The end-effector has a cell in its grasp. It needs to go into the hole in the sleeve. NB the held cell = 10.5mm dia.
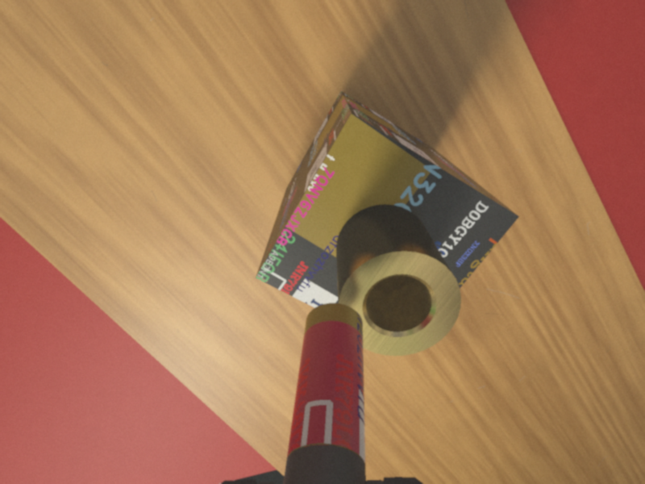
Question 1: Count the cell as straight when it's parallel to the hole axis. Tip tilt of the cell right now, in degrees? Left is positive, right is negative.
-5°

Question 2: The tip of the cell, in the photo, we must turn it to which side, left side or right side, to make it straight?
left

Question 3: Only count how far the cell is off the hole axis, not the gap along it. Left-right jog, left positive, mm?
-13 mm

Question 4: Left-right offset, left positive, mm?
13 mm

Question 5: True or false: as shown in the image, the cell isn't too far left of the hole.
False

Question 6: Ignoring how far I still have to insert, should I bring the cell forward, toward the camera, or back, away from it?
I should bring it back.

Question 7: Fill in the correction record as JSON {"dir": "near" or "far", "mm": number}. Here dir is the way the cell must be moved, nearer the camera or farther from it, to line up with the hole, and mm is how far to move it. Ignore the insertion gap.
{"dir": "far", "mm": 2}

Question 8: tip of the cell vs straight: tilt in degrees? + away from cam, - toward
-10°

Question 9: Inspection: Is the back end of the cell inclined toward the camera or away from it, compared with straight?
The back end is inclined 10° away from the camera.

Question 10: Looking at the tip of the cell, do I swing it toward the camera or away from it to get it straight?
Away
